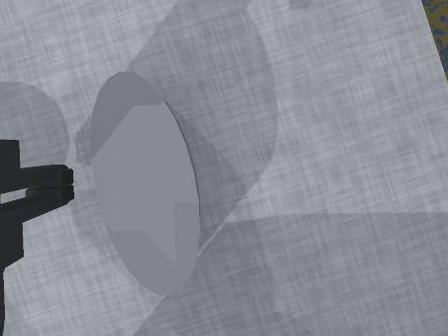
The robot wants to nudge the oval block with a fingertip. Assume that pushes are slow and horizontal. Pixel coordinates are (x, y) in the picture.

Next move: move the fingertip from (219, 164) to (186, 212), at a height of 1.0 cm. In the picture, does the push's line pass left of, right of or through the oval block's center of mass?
Right of it

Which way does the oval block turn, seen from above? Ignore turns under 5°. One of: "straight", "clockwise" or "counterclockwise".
clockwise
